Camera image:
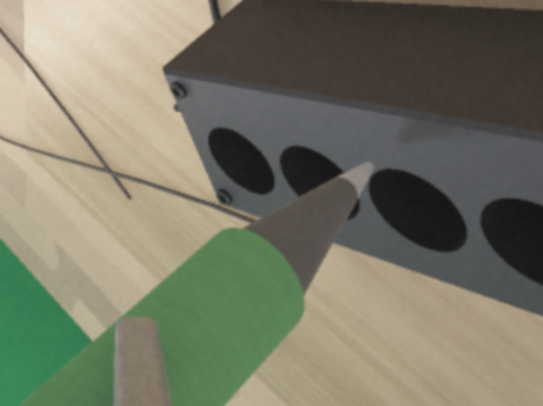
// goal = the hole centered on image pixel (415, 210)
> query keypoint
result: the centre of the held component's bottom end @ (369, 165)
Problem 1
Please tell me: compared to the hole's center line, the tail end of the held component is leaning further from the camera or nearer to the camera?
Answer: Nearer
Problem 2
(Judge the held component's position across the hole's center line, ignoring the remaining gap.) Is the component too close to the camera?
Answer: Yes.
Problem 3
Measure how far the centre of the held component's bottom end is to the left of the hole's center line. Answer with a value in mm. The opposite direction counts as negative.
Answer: 12.0
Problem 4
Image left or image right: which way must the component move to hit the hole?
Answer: Image right
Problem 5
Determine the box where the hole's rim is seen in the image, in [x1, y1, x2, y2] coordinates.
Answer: [368, 168, 467, 252]
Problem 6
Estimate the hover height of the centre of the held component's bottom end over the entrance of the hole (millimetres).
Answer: 7.1 mm
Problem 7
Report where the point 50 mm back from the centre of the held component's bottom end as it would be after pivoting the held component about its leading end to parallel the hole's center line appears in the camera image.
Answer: (216, 348)
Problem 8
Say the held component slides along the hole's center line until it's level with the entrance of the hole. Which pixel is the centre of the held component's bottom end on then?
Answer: (387, 144)
